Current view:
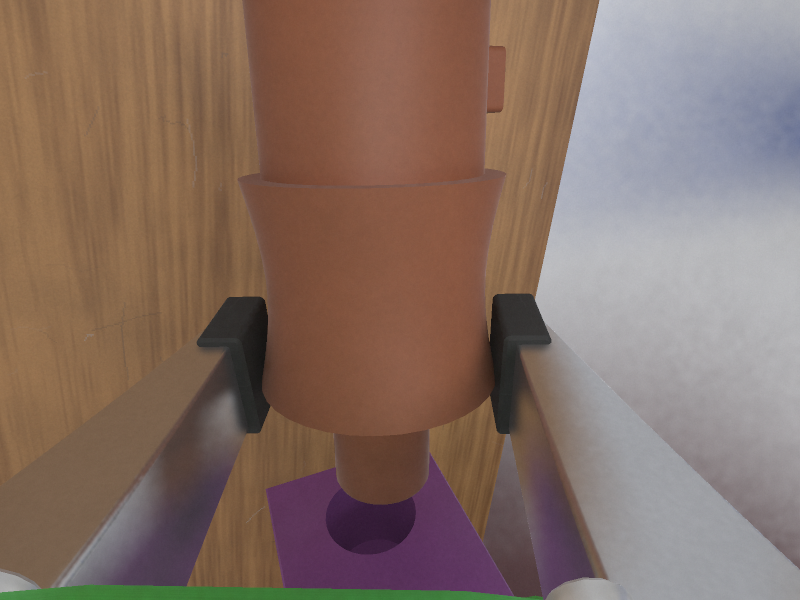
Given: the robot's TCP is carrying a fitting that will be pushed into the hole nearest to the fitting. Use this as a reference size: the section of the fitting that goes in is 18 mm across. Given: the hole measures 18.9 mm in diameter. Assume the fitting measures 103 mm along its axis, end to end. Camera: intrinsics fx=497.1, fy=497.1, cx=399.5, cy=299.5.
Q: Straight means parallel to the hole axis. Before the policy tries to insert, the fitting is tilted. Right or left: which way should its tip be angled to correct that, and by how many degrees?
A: Right, 2 degrees
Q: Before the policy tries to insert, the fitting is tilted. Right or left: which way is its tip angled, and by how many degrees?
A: Left, 2 degrees
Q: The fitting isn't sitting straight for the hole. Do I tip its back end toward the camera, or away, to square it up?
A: Toward
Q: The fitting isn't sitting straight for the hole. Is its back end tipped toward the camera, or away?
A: Away
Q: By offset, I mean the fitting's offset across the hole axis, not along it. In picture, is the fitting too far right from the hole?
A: Yes
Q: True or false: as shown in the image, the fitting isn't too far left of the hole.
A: True
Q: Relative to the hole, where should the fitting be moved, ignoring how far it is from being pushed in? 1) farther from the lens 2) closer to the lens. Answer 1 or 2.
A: 1
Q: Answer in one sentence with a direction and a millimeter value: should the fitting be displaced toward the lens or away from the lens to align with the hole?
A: It should be displaced 1.6 mm away from the lens.
